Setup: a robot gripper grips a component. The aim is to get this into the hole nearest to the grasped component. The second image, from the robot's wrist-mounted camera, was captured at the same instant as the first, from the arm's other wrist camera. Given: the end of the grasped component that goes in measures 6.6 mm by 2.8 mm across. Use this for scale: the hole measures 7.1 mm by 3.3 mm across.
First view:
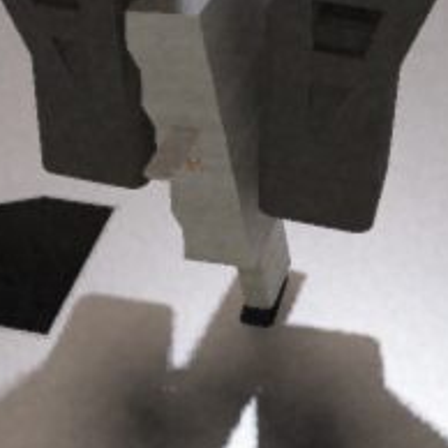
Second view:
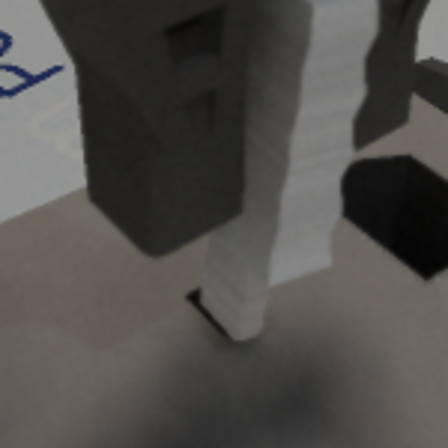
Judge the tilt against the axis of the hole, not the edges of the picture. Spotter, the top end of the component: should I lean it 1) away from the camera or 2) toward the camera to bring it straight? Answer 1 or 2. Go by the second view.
2
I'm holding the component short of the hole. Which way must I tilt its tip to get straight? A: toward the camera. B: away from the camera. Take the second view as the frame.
B
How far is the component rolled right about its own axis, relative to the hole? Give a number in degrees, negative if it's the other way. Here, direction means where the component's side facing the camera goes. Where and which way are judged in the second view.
-5
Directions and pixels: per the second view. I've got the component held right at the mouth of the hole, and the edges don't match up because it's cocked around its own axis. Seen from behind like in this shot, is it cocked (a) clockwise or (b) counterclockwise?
a
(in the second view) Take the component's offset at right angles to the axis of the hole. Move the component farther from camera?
Yes
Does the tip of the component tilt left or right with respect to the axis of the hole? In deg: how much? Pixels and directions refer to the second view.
Left, 5°
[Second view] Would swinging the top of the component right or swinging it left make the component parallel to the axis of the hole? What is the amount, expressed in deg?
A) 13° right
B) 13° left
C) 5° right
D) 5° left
D
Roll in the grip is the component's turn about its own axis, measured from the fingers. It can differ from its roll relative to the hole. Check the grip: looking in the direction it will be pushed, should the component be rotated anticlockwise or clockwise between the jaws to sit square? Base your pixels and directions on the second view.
It should be rotated anticlockwise between the jaws.
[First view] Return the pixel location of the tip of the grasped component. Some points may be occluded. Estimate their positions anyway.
x=268, y=283
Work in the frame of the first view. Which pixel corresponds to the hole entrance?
x=264, y=298
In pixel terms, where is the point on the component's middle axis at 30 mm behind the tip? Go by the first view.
x=211, y=16
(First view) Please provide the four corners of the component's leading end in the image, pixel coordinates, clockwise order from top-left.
x=265, y=257, x=293, y=260, x=271, y=310, x=242, y=306
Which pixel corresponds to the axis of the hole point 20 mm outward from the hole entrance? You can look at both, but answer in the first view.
x=258, y=129
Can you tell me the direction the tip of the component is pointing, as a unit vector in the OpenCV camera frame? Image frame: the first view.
[0.16, 0.82, 0.56]
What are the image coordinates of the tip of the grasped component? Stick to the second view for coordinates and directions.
x=230, y=317
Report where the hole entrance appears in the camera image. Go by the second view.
x=219, y=310
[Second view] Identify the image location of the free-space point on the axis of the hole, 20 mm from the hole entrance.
x=227, y=134
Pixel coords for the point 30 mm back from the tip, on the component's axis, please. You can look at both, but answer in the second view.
x=276, y=19
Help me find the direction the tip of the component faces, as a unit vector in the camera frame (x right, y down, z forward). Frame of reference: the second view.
[-0.15, 0.88, 0.44]
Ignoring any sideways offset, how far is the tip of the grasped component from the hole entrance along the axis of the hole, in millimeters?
0 mm
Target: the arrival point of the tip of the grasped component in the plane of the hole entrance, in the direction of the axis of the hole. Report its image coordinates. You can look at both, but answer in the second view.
x=230, y=320
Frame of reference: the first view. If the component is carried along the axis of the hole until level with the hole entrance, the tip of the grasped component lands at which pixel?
x=268, y=286
